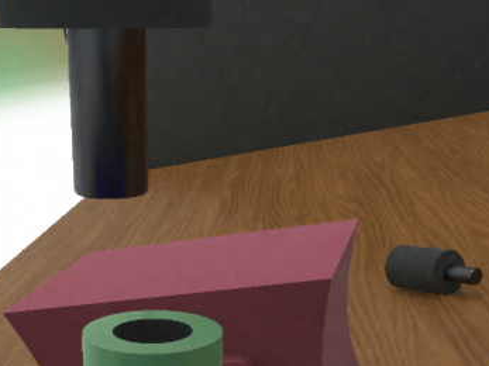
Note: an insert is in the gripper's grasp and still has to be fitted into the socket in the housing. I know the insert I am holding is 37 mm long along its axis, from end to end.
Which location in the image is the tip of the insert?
[111, 192]
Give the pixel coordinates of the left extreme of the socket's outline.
[112, 331]
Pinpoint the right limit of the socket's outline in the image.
[192, 329]
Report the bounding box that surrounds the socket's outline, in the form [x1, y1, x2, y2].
[112, 318, 192, 343]
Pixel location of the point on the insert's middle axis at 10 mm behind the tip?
[107, 64]
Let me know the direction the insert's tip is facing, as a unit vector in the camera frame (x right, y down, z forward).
[0.00, 0.94, 0.33]
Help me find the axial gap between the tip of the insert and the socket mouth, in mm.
12 mm
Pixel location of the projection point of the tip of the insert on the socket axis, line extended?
[150, 191]
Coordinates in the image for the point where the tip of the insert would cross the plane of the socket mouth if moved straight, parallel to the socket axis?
[114, 331]
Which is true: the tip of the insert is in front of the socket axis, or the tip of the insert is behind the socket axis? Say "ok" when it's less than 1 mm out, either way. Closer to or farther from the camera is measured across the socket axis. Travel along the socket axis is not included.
ok
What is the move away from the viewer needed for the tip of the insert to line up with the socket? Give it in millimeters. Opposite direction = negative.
0
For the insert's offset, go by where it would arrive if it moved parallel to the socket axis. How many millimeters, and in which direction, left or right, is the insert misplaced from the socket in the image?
3 mm, left
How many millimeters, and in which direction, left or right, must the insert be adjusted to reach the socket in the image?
3 mm, right
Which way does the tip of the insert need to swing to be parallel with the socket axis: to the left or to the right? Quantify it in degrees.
0°
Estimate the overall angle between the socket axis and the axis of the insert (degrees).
1°
